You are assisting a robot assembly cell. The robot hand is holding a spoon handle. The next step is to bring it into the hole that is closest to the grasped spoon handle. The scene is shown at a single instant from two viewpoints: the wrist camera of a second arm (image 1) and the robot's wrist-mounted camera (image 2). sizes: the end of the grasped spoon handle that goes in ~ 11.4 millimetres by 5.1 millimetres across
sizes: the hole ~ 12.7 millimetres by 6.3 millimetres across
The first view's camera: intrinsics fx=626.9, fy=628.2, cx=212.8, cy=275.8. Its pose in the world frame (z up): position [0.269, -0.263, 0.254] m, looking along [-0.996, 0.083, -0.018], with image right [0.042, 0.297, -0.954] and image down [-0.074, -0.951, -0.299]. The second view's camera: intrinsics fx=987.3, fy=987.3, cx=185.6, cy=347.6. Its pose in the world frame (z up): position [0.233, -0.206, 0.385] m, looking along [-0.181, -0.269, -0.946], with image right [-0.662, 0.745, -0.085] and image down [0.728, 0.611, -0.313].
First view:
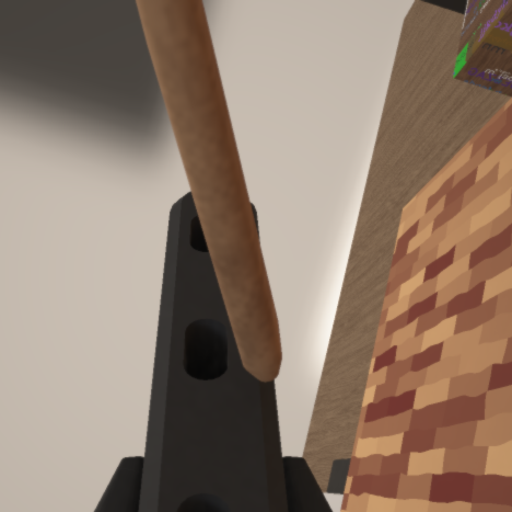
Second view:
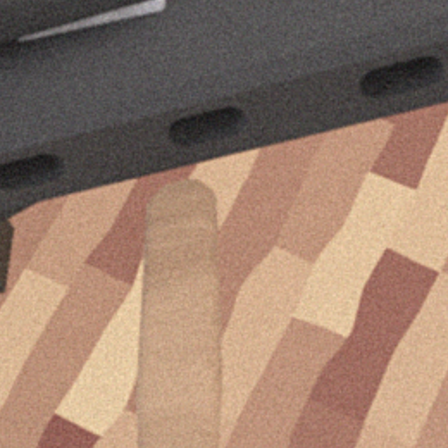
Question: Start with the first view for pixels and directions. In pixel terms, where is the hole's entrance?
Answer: (205, 347)
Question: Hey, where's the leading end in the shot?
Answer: (266, 362)
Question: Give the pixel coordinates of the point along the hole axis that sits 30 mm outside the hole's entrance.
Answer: (204, 160)
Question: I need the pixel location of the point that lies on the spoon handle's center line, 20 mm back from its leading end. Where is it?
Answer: (234, 241)
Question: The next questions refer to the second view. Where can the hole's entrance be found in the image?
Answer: (206, 127)
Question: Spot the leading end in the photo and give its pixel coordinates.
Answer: (181, 188)
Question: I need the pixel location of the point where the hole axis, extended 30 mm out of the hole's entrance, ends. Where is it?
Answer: (222, 281)
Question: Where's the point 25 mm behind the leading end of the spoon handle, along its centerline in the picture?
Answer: (180, 290)
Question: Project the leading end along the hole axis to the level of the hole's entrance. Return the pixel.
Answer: (180, 171)
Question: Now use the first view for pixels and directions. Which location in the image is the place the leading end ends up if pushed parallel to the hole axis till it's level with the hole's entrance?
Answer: (265, 382)
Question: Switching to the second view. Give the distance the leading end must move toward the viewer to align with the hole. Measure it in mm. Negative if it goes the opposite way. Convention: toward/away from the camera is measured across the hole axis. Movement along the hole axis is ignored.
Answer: 9
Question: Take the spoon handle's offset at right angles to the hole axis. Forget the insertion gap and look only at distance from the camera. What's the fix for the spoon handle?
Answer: Move it toward the camera.
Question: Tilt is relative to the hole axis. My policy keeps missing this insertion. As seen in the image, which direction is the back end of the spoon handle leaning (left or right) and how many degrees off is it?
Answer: Left, 3 degrees
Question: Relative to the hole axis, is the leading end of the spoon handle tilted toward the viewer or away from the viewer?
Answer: Away
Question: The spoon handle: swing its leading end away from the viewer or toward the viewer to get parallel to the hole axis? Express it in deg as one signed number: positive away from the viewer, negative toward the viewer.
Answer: -13
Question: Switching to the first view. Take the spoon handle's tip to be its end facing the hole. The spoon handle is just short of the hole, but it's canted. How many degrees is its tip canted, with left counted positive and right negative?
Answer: -14°
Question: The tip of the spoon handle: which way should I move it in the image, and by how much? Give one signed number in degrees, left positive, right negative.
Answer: 14°
